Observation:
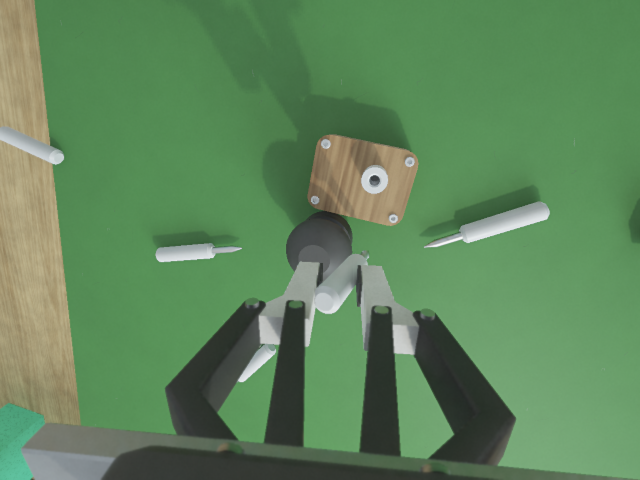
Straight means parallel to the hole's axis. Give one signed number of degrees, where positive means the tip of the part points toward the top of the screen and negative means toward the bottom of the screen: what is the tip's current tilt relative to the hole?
-4
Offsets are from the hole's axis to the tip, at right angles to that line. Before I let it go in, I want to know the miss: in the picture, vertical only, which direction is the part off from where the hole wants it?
Down
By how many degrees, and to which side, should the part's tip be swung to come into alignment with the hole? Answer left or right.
11 degrees, left
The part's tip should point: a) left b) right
a
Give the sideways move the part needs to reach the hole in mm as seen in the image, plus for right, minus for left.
+1.2 mm
